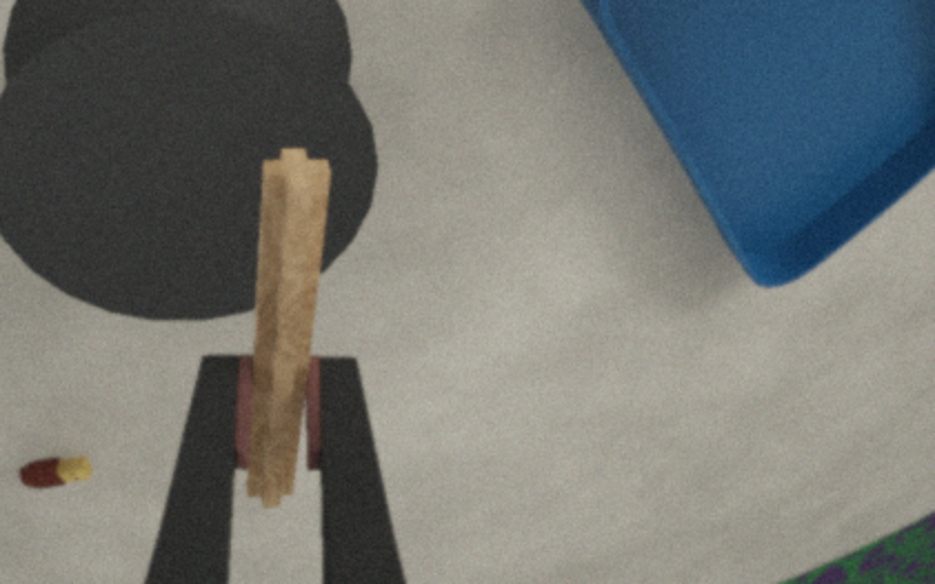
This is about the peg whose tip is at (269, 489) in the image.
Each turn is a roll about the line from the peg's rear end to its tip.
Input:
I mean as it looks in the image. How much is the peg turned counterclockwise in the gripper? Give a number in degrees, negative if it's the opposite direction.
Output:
7
